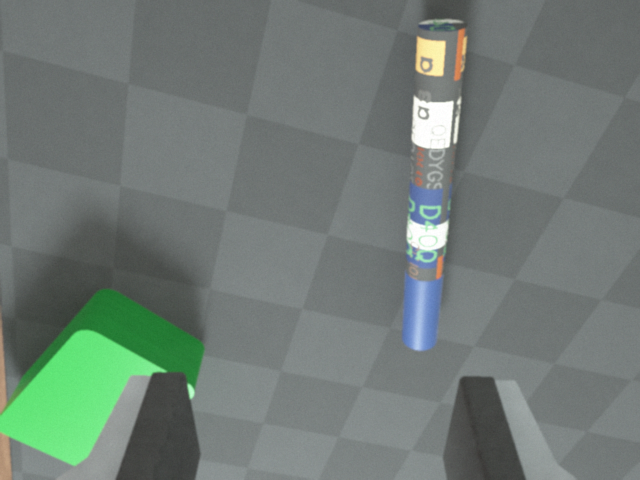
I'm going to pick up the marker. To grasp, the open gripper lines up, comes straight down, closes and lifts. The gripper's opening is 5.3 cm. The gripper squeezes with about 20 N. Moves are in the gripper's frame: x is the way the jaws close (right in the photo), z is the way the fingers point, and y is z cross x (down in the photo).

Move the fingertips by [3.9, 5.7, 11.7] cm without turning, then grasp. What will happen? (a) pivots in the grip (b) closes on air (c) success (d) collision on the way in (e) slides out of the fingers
c

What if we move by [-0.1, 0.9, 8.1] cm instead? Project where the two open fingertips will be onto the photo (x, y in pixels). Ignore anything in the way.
[241, 235] and [399, 237]

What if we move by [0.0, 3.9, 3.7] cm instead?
[236, 397] and [411, 399]

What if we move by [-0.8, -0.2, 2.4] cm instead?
[179, 329] and [400, 332]
